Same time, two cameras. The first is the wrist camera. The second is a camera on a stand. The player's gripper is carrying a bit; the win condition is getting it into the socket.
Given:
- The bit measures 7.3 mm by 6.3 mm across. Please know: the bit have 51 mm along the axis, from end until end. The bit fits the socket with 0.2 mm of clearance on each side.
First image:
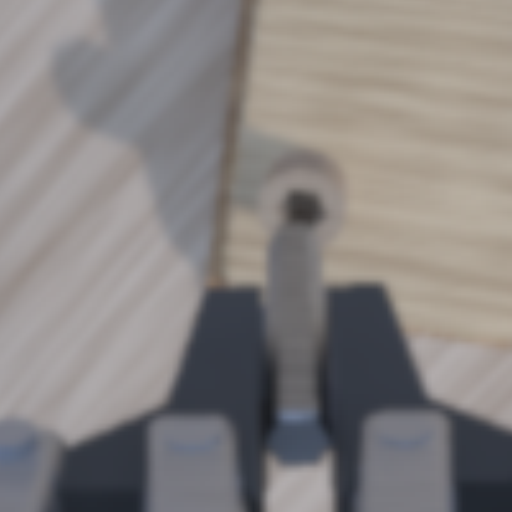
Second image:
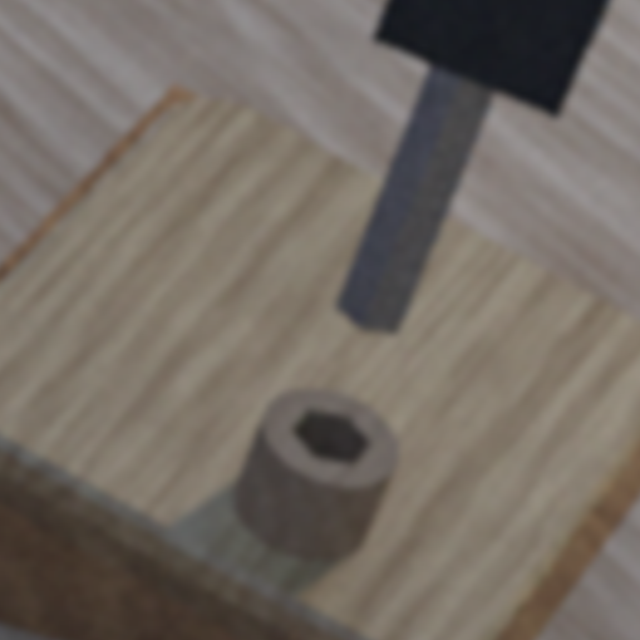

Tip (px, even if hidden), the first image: (294, 243)
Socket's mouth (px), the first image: (301, 211)
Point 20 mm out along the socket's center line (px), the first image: (289, 265)
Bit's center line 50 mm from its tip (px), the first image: (298, 436)
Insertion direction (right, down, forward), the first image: [0.09, -0.38, 0.92]
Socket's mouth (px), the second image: (331, 437)
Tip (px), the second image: (369, 314)
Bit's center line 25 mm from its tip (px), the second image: (457, 93)
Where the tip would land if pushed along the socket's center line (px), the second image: (321, 431)
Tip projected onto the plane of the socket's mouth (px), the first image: (302, 205)
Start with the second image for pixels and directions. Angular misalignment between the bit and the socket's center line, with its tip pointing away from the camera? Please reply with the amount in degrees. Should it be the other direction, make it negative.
-5
